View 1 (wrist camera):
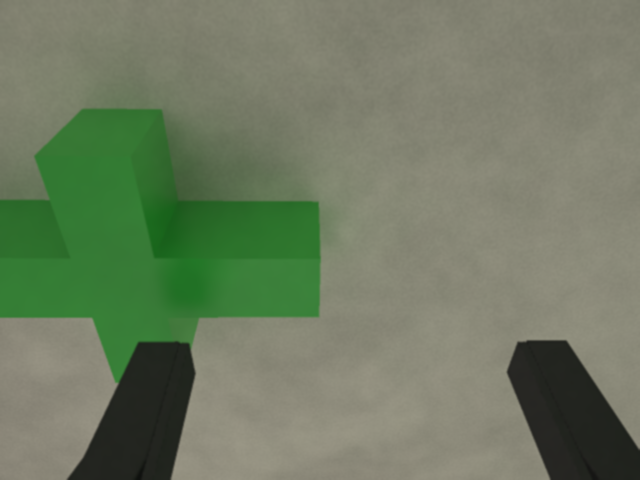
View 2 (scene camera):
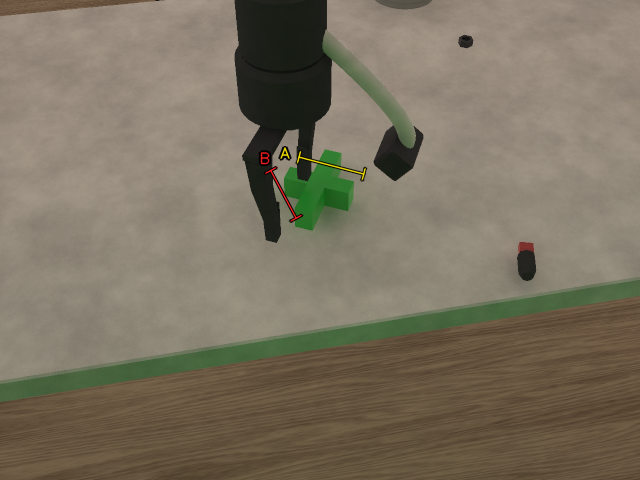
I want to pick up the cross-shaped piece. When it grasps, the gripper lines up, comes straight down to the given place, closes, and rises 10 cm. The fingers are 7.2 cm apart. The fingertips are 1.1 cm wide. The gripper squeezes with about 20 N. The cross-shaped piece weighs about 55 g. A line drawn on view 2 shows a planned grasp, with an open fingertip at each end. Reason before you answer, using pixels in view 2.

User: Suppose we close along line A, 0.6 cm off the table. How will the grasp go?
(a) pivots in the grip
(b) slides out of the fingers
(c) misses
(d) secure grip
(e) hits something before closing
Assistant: Open fingertips: (299, 157) and (363, 174)
Way in: clear.
The fingers overlap it by 1.9 cm from their tips.
Width at the pads: 1.8 cm
Once gripped, the pads press on it head-on.
Weight: about 55 g
Center of mass: (318, 188), 4.3 cm horizontally from the middle of where it's gripped
The pads can hold that.
Answer: d
